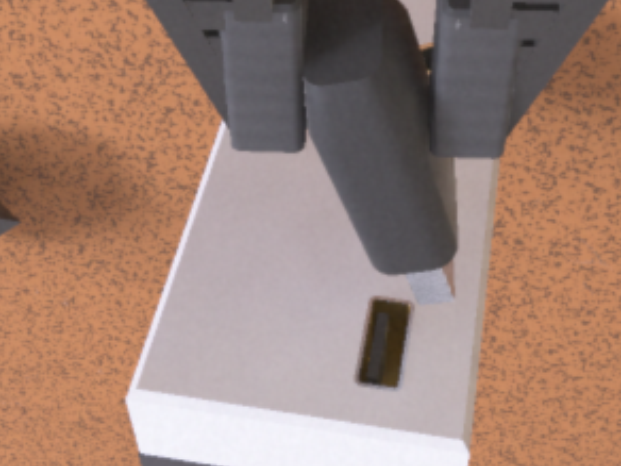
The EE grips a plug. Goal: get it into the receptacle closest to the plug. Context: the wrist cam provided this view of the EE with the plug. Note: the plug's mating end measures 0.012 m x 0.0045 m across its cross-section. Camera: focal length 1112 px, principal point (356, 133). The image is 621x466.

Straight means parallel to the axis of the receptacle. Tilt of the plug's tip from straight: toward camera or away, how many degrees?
Away, 5.8°

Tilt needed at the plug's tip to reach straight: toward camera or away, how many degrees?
Toward, 5.8°

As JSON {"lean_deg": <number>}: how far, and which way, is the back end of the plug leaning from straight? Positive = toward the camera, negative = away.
{"lean_deg": 5.8}

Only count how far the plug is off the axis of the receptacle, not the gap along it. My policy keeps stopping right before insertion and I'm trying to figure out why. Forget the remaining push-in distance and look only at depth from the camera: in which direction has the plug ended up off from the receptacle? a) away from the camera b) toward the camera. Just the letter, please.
a

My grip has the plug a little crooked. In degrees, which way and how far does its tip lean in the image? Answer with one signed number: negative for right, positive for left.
-15.4°

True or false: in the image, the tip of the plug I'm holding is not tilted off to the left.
True

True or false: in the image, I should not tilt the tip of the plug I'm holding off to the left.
False

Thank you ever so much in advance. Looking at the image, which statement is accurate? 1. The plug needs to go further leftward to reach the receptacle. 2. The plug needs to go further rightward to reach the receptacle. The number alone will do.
1

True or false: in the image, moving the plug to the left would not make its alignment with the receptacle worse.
True

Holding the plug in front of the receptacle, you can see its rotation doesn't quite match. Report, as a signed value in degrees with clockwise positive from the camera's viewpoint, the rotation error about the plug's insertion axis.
-7.7 degrees

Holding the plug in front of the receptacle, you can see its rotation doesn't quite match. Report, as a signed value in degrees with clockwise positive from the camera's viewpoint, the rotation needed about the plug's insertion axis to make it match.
+7.7 degrees
